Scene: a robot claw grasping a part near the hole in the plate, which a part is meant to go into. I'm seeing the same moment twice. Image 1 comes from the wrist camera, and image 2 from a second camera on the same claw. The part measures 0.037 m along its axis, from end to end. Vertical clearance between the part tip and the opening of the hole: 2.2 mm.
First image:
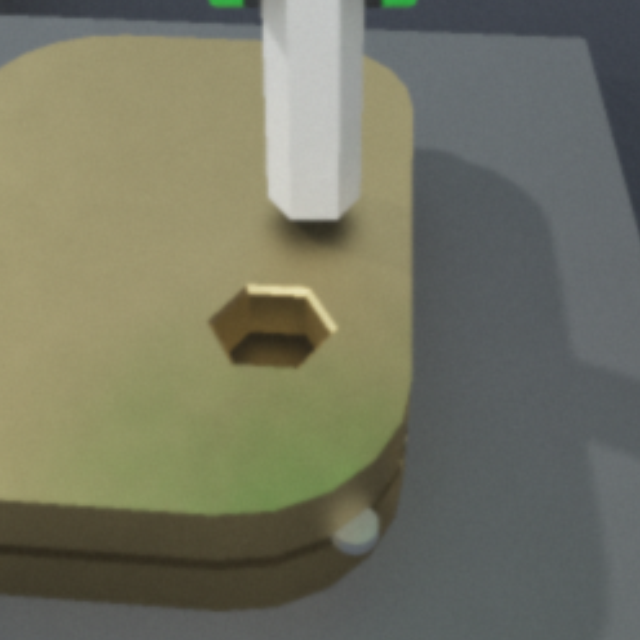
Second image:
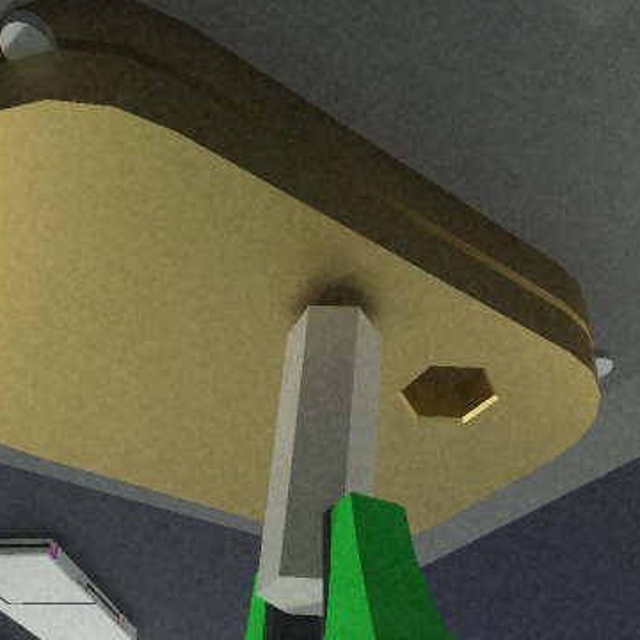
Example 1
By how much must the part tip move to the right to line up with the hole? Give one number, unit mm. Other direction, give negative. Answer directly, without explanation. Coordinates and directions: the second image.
15
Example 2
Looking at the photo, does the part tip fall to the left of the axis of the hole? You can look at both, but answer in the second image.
yes
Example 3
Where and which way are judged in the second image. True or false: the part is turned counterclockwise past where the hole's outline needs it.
True
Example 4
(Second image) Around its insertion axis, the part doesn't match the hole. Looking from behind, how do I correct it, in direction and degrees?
Clockwise by 5°
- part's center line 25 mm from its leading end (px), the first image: (313, 25)
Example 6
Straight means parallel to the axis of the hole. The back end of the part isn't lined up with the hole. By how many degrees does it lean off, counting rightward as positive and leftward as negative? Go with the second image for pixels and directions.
-3°
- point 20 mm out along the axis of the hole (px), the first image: (268, 189)
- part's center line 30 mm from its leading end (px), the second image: (315, 543)
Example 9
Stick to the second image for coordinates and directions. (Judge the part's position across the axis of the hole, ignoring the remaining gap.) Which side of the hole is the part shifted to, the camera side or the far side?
The camera side, 17 mm.
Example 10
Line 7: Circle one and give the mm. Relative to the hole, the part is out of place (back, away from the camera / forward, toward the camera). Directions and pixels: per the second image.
Forward, toward the camera, 17 mm
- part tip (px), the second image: (334, 337)
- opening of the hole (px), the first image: (271, 325)
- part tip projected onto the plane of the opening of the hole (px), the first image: (314, 209)
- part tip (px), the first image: (314, 196)
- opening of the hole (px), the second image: (448, 396)
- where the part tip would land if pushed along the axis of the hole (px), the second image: (334, 323)
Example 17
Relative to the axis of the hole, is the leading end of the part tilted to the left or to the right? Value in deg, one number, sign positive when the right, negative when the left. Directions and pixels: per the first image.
0
